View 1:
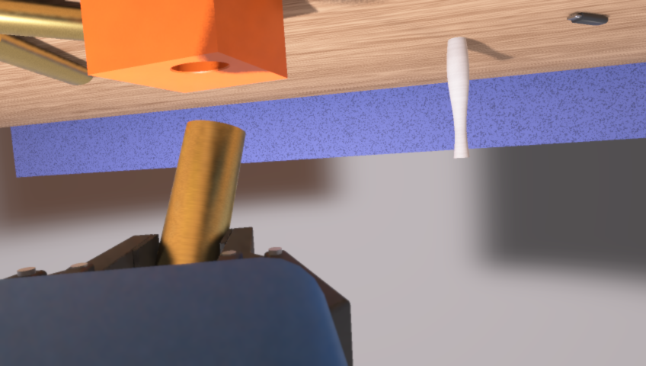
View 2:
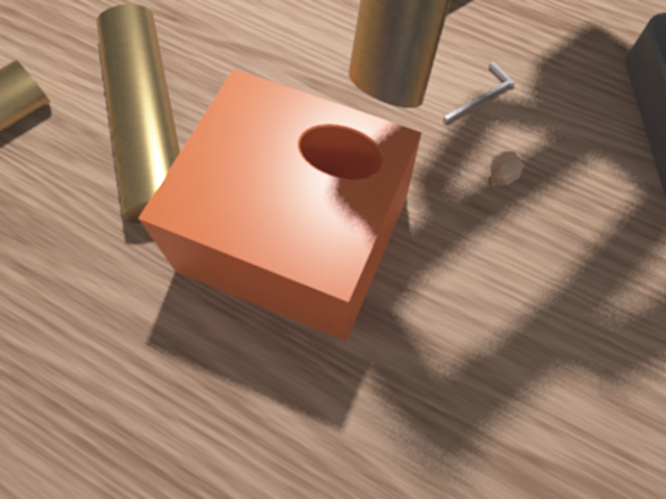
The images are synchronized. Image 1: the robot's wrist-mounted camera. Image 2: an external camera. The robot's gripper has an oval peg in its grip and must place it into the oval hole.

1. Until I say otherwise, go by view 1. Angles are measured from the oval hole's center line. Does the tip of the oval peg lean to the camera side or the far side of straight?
It leans to the far side, by 19°.
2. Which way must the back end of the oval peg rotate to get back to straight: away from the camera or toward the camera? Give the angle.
Away from the camera, 19°
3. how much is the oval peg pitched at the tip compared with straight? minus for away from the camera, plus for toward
-19°
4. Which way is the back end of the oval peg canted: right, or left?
It's canted left.
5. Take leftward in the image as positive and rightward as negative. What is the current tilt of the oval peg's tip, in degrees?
-15°
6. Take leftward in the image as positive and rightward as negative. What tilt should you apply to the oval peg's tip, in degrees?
15°
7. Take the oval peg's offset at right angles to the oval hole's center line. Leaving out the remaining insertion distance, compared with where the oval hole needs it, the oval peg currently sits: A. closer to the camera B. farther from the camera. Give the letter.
A
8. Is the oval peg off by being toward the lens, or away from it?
Toward the lens, 13.0 mm.
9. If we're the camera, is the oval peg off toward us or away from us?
toward us
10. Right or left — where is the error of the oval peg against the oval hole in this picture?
Right
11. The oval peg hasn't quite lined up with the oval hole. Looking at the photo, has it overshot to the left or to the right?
It has overshot to the right.
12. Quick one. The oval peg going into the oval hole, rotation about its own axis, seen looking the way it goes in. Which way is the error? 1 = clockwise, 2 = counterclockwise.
1
